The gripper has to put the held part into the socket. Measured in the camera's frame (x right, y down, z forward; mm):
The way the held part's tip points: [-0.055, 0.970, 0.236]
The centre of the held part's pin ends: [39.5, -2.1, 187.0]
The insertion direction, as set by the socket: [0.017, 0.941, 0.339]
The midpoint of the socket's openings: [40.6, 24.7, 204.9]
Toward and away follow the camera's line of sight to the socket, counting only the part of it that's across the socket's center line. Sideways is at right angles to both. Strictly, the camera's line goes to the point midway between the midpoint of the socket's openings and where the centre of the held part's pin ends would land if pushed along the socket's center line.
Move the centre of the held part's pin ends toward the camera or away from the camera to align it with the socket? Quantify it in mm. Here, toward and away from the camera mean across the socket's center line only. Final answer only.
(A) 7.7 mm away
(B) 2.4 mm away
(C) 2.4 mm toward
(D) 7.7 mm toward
A
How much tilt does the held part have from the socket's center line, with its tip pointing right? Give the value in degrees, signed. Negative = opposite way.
-3
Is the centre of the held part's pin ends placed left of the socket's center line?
no
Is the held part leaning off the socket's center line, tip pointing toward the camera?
yes
